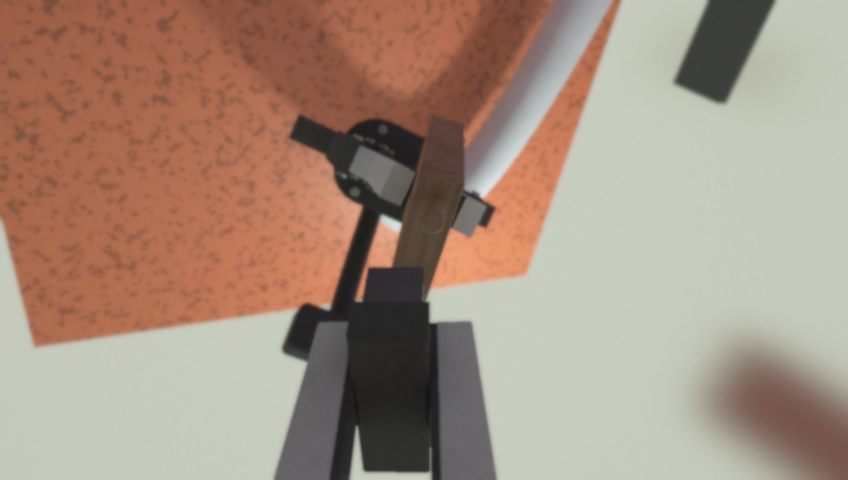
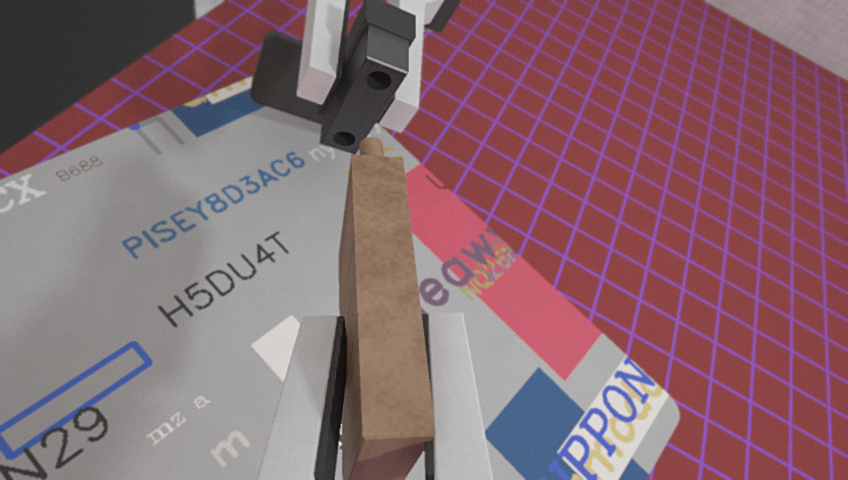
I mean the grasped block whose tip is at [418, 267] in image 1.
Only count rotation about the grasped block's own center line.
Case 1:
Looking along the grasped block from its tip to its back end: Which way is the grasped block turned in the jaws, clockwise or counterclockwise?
counterclockwise
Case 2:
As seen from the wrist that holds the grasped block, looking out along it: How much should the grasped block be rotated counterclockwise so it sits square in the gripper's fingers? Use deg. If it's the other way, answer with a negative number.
11
